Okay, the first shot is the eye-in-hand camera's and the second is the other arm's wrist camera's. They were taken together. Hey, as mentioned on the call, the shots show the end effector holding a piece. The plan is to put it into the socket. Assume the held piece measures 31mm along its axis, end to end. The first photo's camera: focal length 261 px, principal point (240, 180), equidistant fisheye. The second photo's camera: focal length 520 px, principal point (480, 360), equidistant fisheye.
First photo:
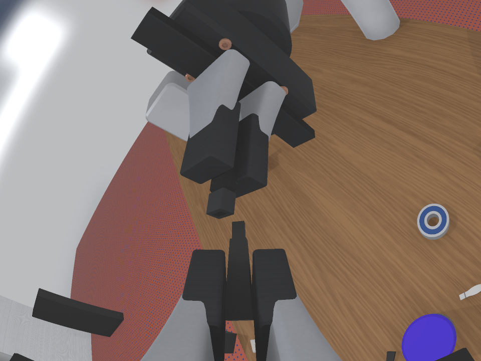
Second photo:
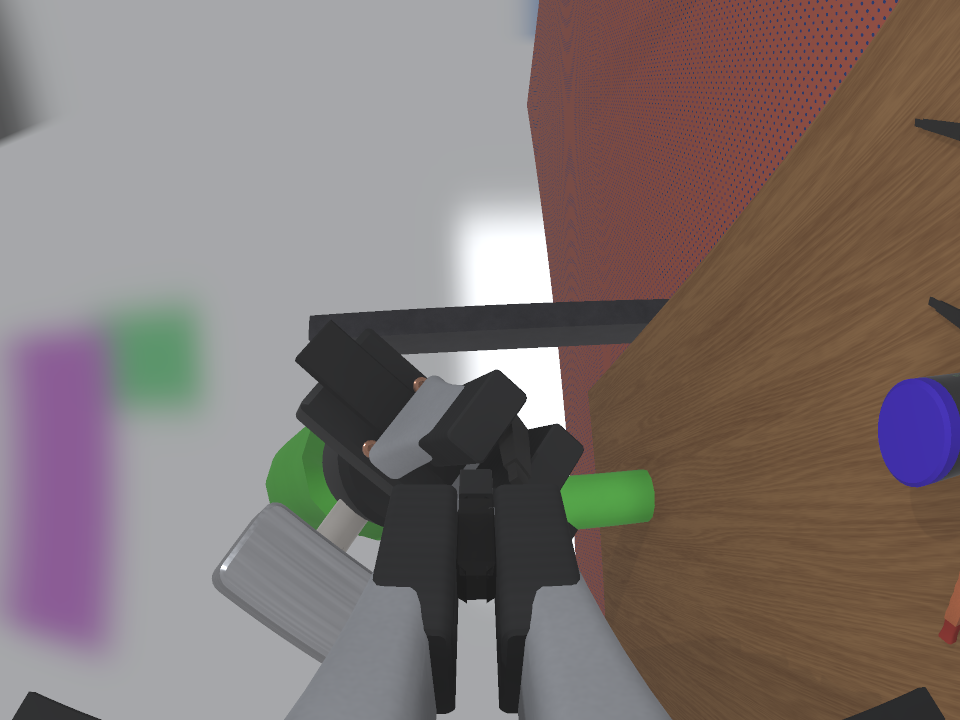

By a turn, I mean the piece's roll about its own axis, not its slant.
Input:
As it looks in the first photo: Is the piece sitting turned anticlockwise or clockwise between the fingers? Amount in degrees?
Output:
12 degrees anticlockwise
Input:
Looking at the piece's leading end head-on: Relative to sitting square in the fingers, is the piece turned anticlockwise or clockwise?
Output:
Clockwise
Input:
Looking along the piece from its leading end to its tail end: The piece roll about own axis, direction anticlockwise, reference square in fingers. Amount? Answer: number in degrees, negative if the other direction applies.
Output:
-12
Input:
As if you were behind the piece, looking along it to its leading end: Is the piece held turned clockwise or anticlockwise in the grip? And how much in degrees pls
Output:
12 degrees anticlockwise
